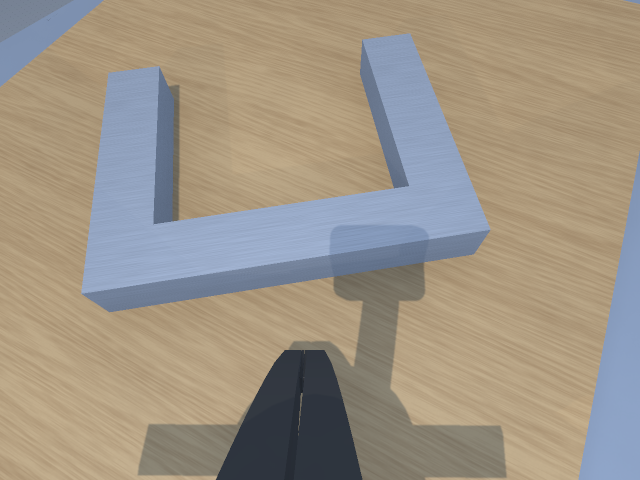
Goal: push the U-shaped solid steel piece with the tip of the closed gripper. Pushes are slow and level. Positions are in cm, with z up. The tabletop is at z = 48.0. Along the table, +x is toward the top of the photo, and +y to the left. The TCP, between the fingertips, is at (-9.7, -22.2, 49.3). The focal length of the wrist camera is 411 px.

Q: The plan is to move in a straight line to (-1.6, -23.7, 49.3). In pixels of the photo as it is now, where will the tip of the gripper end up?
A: (342, 175)

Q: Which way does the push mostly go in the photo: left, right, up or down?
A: up

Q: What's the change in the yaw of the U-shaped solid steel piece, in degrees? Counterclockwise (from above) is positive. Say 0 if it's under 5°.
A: 18
